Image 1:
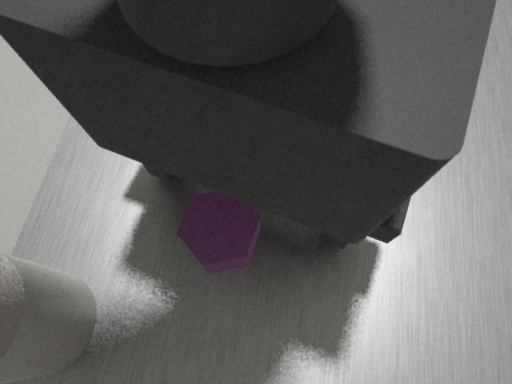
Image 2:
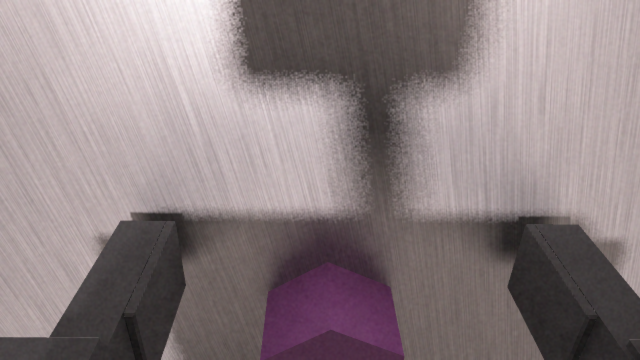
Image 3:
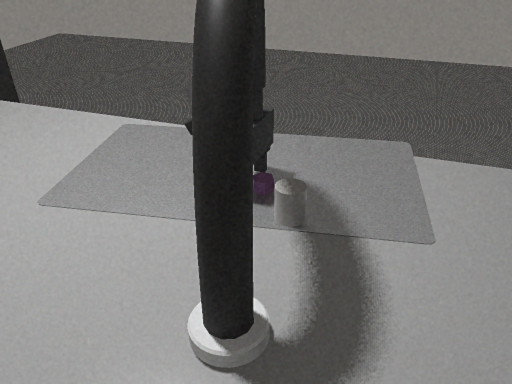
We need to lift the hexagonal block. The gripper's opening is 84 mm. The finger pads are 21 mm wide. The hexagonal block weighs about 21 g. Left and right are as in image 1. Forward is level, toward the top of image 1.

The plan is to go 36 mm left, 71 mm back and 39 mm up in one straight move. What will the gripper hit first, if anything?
The cylinder
